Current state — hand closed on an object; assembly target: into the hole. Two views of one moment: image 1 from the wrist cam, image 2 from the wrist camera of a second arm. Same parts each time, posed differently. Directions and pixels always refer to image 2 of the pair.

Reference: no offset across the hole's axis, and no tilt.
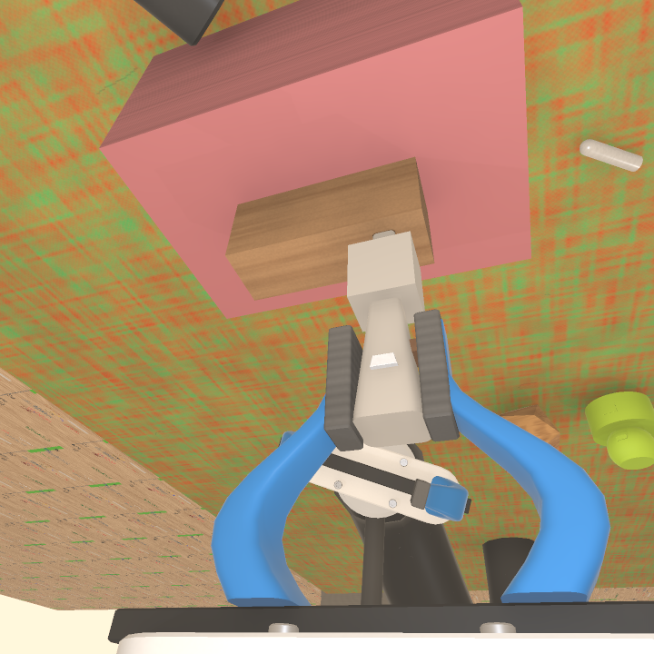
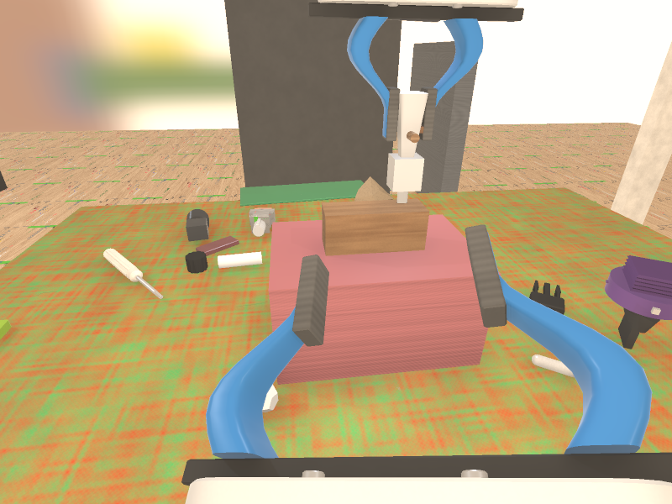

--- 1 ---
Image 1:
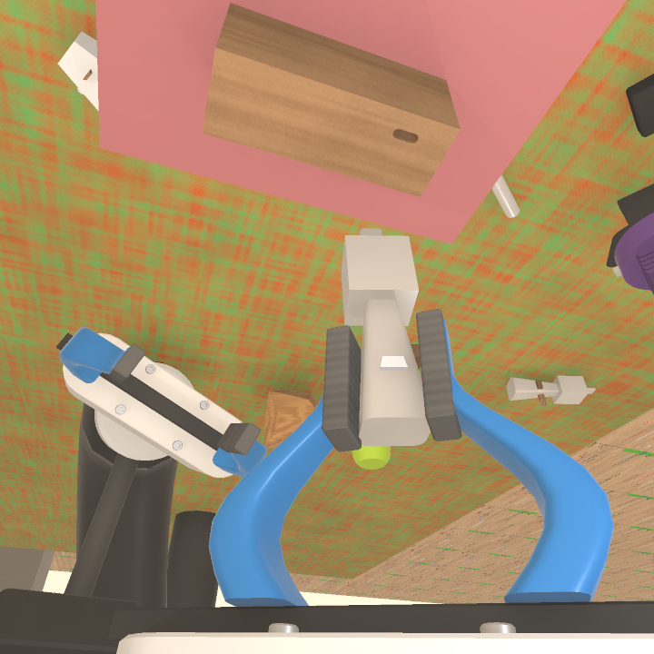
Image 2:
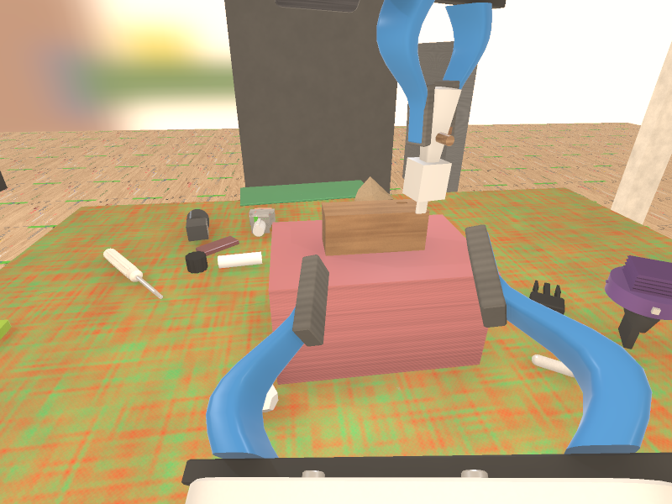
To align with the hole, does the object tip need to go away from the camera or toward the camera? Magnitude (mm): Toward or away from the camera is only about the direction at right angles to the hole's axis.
Away, 28.1 mm
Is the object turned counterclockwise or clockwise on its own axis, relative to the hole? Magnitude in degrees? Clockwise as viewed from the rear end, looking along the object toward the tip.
Counterclockwise, 15.8 degrees
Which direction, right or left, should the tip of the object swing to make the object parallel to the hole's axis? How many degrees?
Right, 2.7 degrees
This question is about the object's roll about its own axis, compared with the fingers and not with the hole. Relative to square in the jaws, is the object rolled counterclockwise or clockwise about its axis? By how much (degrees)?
Clockwise, 21.6 degrees
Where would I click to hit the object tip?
(420, 212)
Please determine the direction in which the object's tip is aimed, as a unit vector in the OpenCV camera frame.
[-0.06, 0.88, 0.46]

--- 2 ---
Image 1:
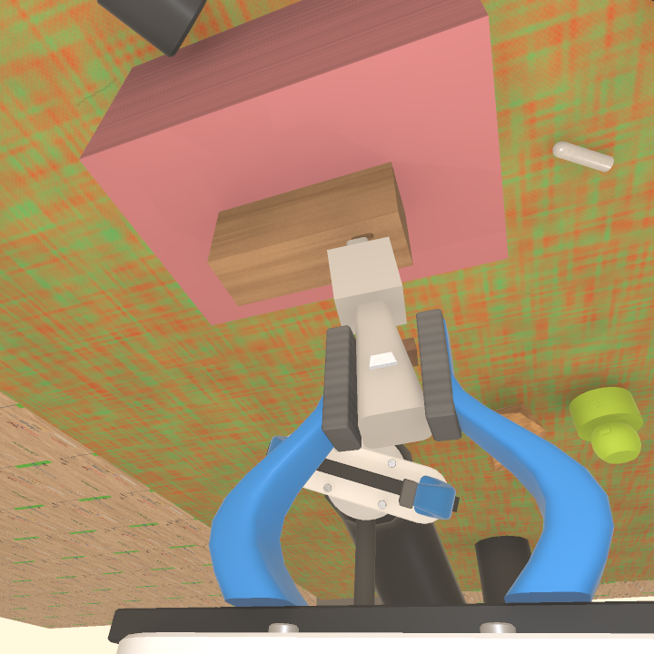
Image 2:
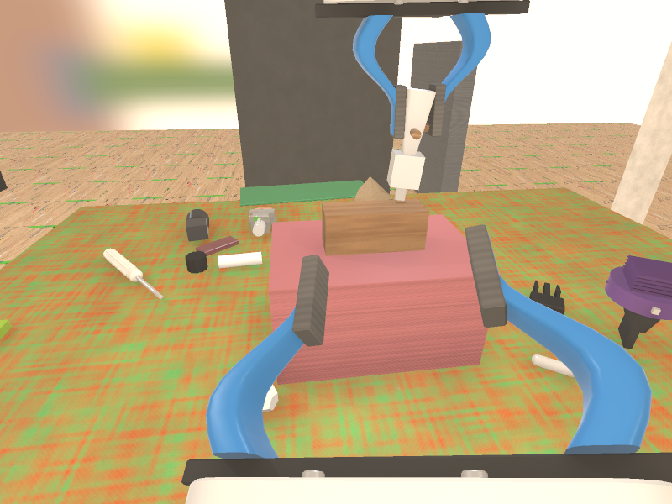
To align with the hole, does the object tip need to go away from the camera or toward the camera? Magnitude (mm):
Toward, 0.2 mm
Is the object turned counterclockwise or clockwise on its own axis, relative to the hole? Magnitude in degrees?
Clockwise, 7.5 degrees
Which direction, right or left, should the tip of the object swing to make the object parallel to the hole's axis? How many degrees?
Right, 5.7 degrees
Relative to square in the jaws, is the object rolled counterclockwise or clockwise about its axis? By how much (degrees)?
Clockwise, 7.5 degrees
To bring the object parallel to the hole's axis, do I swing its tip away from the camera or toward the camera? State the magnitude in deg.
Away, 1.7 degrees
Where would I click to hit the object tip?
(399, 199)
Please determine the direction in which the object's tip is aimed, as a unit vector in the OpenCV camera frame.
[-0.11, 0.89, 0.45]

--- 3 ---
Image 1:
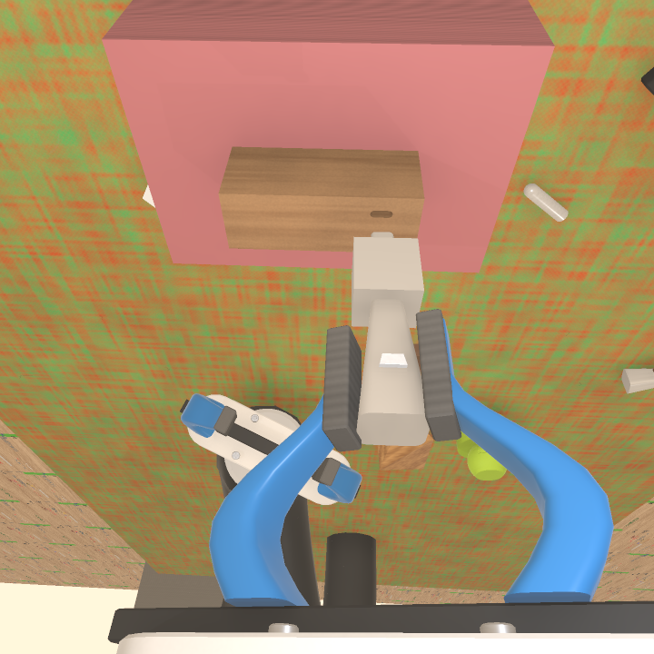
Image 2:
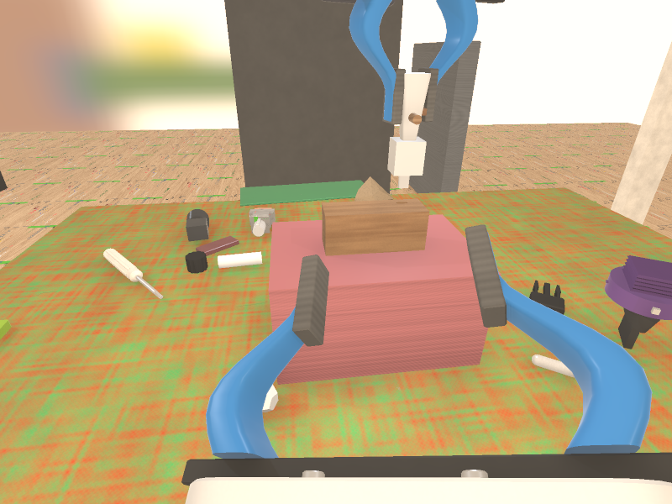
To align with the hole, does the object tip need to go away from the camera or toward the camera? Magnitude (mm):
0.0 mm
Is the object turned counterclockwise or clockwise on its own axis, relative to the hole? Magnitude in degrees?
0.0 degrees
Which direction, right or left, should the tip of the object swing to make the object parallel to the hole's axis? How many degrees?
Right, 0.4 degrees
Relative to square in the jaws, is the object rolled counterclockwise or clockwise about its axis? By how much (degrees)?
Clockwise, 18.9 degrees
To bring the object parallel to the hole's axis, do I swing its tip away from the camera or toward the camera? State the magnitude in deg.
0.0 degrees
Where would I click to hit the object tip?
(403, 187)
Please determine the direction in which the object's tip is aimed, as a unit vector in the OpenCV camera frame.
[-0.02, 0.89, 0.46]
